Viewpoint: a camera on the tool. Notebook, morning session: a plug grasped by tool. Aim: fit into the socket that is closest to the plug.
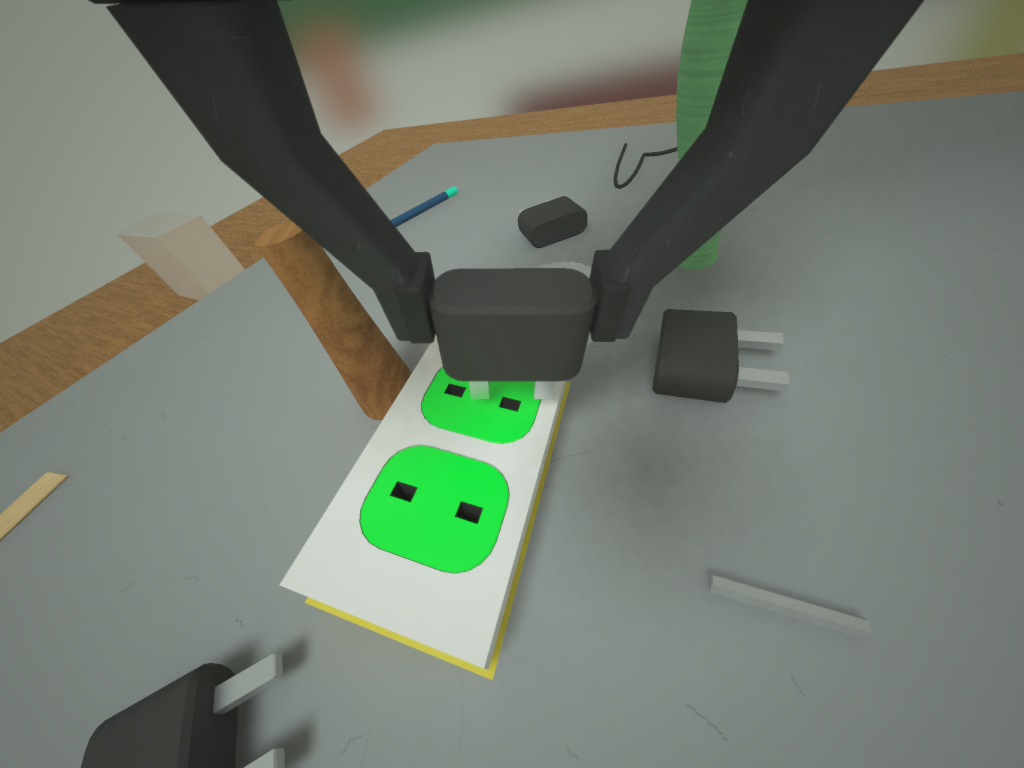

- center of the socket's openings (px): [482, 397]
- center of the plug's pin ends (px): [511, 395]
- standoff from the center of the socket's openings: 7 mm
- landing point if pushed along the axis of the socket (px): [511, 407]

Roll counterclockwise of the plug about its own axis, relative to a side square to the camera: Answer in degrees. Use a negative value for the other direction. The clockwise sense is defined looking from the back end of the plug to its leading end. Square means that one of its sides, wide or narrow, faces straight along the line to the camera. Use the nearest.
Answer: 1

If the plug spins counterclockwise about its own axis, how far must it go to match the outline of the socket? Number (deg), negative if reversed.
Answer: -17

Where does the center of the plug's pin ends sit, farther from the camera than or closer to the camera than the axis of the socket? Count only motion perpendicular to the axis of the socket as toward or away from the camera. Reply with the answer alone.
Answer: closer

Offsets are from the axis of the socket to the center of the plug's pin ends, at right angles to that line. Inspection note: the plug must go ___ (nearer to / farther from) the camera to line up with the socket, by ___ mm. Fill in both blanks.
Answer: Farther from, 5 mm

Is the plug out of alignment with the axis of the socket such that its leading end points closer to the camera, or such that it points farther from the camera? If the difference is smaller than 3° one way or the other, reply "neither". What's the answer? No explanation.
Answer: neither
